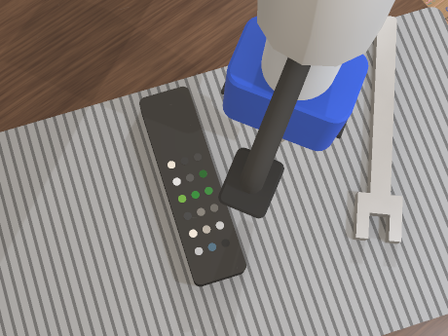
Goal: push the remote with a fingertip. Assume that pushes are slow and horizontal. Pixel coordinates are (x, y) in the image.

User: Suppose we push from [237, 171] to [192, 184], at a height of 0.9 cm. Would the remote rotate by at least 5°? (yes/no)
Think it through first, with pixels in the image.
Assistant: In the image, it goes mostly left.
The center of mass is at [191, 184].
The push's line passes through the center of mass.
Pushing left, through the center of mass, slides it with almost no turn.
Answer: no
